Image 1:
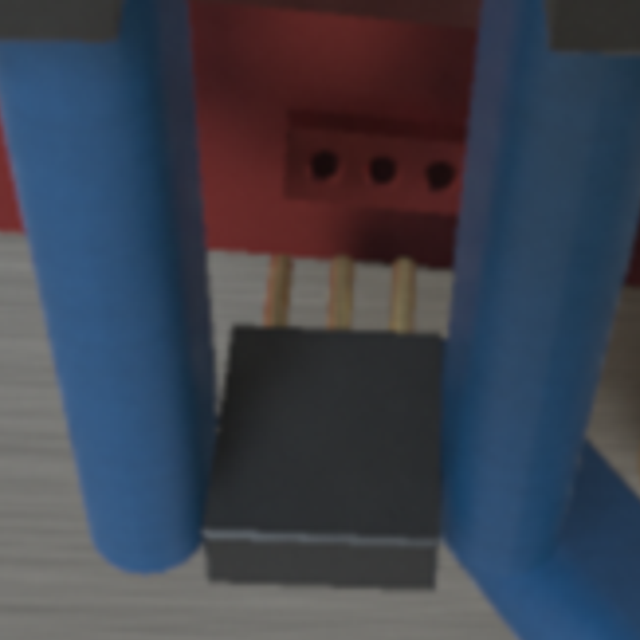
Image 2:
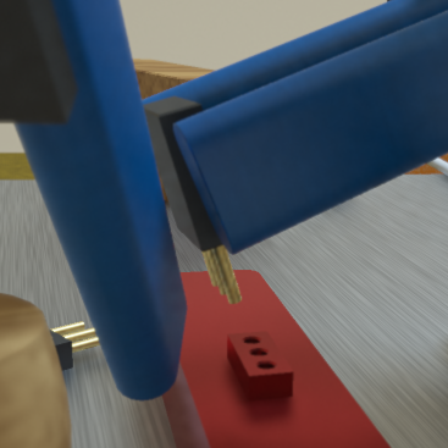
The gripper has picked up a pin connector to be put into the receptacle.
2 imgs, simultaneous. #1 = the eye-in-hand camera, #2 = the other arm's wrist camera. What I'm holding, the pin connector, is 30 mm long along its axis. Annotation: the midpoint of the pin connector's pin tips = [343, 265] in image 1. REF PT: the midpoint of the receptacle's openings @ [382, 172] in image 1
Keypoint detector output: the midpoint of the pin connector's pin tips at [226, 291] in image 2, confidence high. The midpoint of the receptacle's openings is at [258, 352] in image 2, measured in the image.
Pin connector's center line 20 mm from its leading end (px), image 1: [329, 453]
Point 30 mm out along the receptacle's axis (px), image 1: [392, 346]
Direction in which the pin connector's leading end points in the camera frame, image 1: [0.02, -0.71, 0.70]
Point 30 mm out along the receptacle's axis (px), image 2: [263, 164]
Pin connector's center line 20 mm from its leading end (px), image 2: [188, 170]
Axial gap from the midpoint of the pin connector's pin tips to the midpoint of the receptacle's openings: 0.9 cm
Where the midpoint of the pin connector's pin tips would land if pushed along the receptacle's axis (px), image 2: [226, 347]
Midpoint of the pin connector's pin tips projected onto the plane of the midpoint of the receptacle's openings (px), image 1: [343, 217]
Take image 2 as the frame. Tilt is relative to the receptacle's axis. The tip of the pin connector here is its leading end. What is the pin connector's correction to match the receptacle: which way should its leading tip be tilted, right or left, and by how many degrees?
Left, 17 degrees
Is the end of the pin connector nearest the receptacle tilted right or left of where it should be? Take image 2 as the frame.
right
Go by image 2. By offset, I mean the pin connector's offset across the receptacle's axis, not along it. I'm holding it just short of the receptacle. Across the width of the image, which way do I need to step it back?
To the right.
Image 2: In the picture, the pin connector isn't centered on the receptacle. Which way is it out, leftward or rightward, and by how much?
Leftward, 5 mm
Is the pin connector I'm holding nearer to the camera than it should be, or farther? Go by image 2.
It's farther than it should be.
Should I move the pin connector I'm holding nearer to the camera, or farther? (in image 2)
I should move it nearer.
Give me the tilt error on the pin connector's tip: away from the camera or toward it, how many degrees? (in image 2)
Away from the camera, 2°
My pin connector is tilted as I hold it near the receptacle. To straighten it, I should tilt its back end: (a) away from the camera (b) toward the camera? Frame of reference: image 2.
a
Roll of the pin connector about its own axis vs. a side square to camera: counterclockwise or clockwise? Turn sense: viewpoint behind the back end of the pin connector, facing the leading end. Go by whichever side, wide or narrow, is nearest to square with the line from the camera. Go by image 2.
Counterclockwise
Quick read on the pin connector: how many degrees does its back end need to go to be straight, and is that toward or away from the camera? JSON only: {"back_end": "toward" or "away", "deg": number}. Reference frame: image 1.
{"back_end": "toward", "deg": 17}
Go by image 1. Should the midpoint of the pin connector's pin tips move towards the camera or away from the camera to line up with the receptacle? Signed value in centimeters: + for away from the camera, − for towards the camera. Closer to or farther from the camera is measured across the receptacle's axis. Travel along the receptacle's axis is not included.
-0.4
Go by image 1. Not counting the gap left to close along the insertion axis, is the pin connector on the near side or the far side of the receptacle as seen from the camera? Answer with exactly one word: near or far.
far
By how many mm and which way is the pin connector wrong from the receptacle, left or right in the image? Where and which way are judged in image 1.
4 mm left
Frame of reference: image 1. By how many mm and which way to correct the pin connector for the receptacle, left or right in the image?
4 mm right
